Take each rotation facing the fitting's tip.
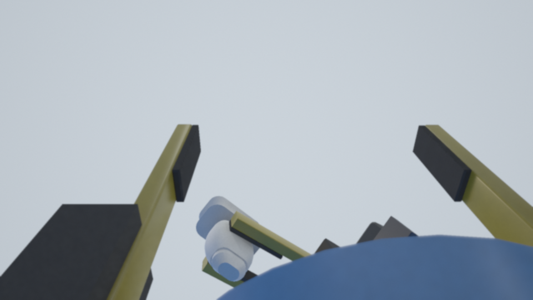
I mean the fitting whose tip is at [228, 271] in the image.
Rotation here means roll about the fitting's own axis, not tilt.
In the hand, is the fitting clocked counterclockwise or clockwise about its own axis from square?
clockwise
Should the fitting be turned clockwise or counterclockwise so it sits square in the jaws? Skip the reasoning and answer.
counterclockwise
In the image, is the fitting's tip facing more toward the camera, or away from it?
toward
